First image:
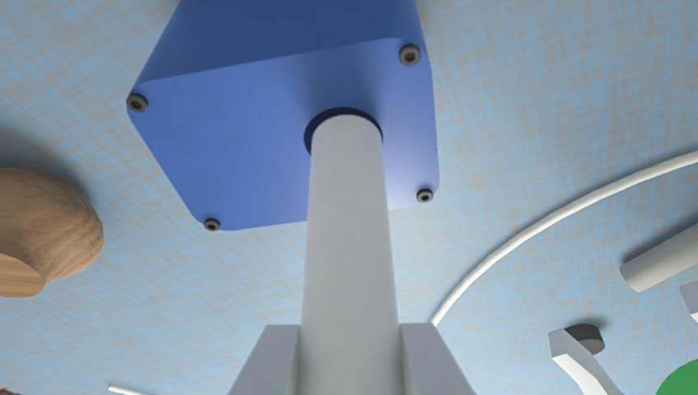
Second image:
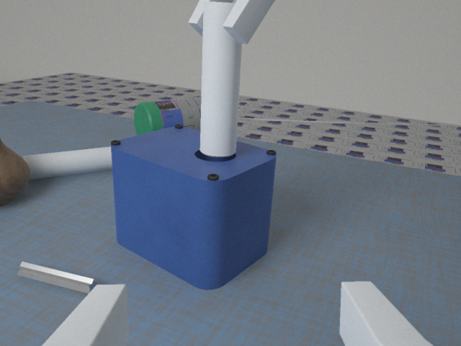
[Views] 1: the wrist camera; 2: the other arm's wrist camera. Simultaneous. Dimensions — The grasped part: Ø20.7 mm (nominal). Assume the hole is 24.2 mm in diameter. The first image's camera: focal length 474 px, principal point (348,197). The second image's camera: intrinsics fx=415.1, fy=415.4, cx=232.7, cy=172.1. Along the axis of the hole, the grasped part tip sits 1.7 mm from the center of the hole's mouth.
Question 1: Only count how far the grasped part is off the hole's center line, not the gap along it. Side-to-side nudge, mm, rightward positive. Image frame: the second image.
-1.4 mm
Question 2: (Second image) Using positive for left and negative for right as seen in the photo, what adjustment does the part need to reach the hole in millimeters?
+1.4 mm
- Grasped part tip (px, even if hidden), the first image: (346,141)
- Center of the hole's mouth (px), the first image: (343,139)
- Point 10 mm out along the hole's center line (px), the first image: (343,161)
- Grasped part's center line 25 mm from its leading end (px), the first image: (347,201)
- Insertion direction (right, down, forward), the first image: [-0.01, -0.72, 0.69]
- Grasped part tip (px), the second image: (217,151)
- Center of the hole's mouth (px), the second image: (215,154)
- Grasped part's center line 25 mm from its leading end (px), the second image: (219,109)
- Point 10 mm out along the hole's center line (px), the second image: (216,138)
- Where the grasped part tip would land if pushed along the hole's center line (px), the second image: (217,154)
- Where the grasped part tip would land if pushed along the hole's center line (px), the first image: (346,137)
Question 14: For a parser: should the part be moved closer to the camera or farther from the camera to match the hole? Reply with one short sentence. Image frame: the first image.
It should be moved farther from the camera.
